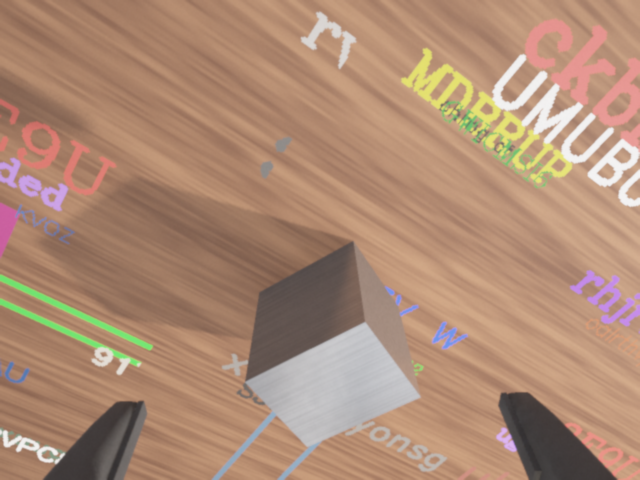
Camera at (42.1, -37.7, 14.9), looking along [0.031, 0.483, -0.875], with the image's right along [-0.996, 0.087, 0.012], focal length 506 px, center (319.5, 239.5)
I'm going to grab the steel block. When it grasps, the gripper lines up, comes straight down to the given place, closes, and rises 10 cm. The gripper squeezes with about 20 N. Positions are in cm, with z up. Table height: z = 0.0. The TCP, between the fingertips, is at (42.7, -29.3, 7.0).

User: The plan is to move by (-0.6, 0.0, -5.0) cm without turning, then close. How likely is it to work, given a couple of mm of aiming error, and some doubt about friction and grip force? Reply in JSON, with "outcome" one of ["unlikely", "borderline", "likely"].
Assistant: {"outcome": "unlikely"}
